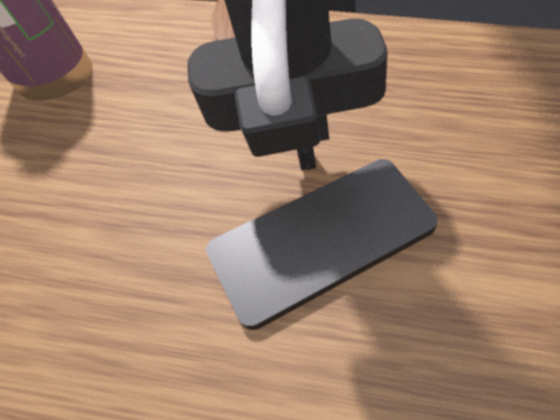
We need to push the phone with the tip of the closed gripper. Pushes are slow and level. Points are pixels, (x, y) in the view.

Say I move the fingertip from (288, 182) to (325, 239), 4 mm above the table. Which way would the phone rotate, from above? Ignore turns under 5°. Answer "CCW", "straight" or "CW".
straight
